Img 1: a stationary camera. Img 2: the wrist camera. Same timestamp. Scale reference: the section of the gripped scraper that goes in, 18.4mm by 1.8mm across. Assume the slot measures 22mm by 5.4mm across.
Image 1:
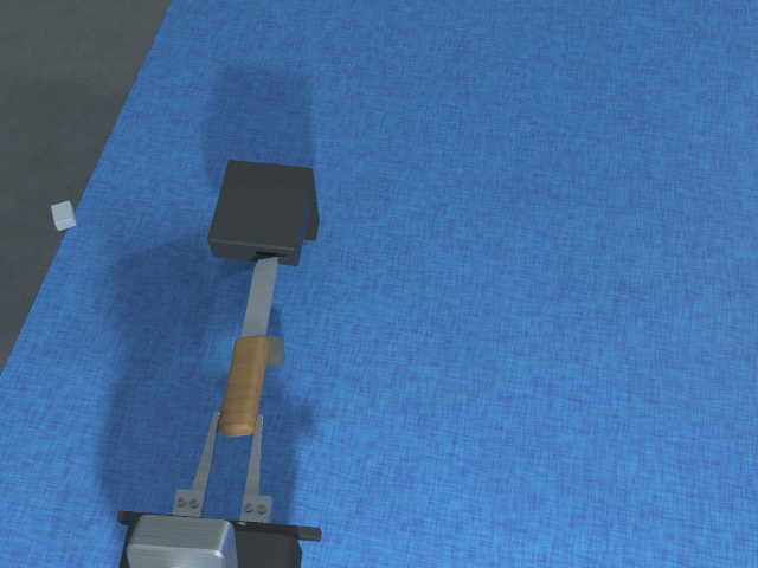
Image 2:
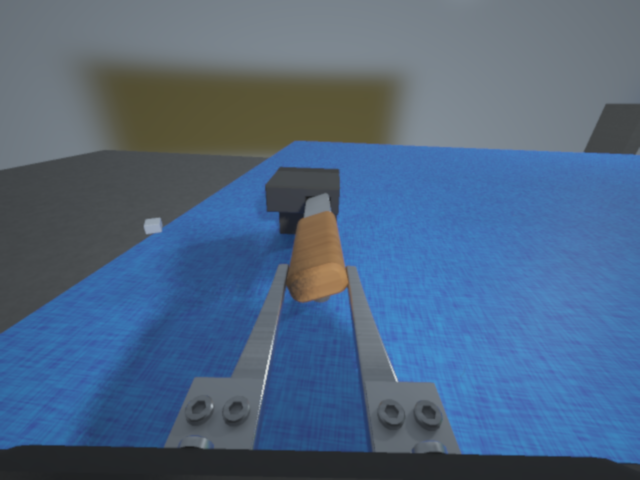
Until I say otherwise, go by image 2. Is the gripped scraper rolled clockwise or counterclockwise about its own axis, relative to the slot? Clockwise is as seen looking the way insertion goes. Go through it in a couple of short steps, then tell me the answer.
Across its tip, its midline runs from (308, 199) to (326, 193)
Matched to the slot, that would run from (308, 196) to (326, 196)
So it's rolled about 20° counterclockwise
=> Counterclockwise
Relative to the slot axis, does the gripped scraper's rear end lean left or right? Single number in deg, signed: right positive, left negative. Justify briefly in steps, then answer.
Tip at (317, 196)
50 mm back along its center line: (317, 214)
If it were straight, that would be at (313, 219)
The difference has a component of 3.4 px right
At about 1.49 px/mm, that's 3.4 / 1.49 = 2.3 mm
Its rear end leans asin(2.3 / 50) = 3° that way, so its tip points left
=> 3
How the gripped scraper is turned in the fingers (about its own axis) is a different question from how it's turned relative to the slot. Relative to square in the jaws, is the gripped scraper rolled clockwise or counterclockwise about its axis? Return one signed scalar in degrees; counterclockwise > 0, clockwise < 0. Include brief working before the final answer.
Across its tip, its midline runs from (308, 199) to (326, 193)
Square in the fingers, that would run from (308, 196) to (326, 196)
So it's rolled about 20° counterclockwise
=> 20
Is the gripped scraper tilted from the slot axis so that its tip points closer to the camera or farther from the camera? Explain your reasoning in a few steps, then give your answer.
Tip at (317, 196)
50 mm back along its center line: (317, 214)
If it were straight, that would be at (313, 219)
The difference has a component of 5.3 px closer to the camera
At about 1.38 px/mm, that's 5.3 / 1.38 = 3.8 mm
Its rear end leans asin(3.8 / 50) = 4° that way, so its tip points farther from the camera
=> Farther
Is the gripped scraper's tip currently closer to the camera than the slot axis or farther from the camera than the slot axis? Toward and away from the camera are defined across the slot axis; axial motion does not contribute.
Closer
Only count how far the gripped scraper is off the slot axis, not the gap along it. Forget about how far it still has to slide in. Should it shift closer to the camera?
No
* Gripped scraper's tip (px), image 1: (267, 258)
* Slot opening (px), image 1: (270, 254)
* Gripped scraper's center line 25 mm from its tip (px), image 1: (262, 287)
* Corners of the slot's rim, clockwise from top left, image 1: (255, 251), (284, 254), (285, 258), (256, 255)
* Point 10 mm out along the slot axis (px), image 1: (267, 266)
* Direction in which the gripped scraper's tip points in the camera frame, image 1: [0.08, -0.82, 0.57]
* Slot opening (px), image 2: (317, 200)
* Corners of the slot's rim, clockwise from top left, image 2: (305, 196), (330, 197), (330, 203), (305, 202)
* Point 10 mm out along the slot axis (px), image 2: (317, 203)
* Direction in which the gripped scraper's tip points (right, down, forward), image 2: [0.00, -0.41, 0.91]
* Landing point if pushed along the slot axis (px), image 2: (317, 194)
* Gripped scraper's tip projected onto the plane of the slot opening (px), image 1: (269, 251)
